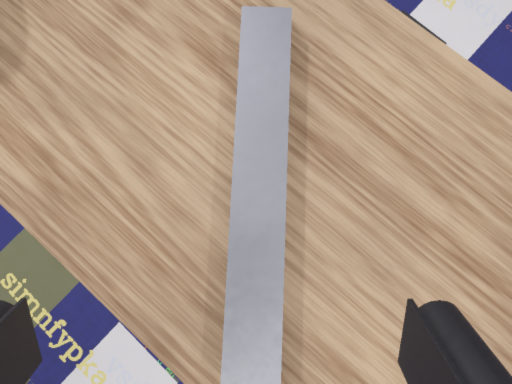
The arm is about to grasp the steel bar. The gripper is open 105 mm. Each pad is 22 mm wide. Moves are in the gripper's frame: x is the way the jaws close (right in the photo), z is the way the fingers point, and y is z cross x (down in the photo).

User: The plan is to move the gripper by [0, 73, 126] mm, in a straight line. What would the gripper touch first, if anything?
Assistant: The table

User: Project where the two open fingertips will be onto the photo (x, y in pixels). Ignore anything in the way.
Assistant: [166, 288] and [320, 288]

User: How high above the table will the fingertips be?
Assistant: -14 mm
